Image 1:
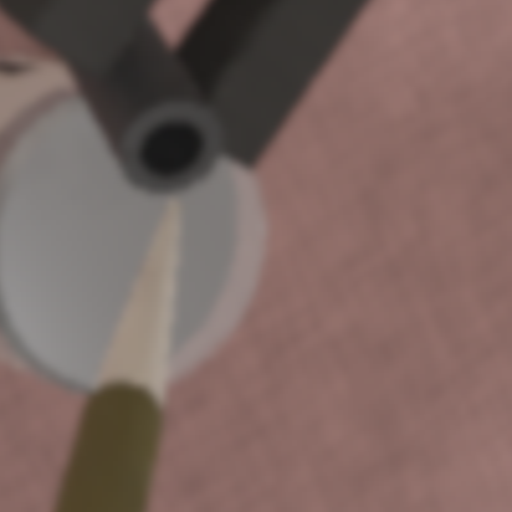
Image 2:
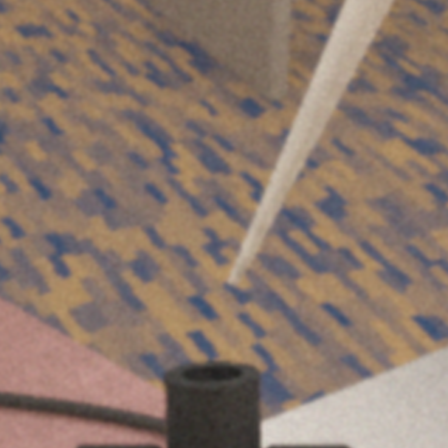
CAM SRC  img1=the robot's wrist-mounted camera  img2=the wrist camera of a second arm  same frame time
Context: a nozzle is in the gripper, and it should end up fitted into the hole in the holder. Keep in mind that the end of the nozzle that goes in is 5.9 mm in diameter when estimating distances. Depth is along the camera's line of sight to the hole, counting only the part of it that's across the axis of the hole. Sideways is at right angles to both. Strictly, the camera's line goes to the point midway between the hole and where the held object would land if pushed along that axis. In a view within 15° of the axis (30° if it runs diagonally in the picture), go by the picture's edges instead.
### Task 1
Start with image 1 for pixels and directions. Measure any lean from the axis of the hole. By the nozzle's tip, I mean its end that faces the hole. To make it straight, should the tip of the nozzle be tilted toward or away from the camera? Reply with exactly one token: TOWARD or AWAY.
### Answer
TOWARD

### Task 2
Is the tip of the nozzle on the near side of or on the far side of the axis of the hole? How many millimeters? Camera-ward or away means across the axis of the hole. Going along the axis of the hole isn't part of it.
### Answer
near side, 1.3 mm

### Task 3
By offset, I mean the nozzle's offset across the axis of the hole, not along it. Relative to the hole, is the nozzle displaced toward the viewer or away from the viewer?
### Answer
Toward the viewer
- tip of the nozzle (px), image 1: [174, 206]
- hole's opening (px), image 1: [171, 148]
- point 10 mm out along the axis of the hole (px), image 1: [202, 201]
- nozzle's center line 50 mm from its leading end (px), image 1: [120, 428]
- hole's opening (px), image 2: [212, 373]
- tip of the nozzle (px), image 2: [232, 284]
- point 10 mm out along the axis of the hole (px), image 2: [211, 288]
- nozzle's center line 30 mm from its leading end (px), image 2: [344, 50]
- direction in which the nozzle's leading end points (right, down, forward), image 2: [-0.44, 0.90, 0.06]
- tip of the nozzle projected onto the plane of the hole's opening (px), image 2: [233, 369]
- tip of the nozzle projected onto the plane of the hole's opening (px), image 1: [144, 153]

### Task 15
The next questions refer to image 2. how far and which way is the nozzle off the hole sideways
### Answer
2.4 mm right

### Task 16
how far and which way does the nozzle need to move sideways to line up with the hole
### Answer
2.4 mm left
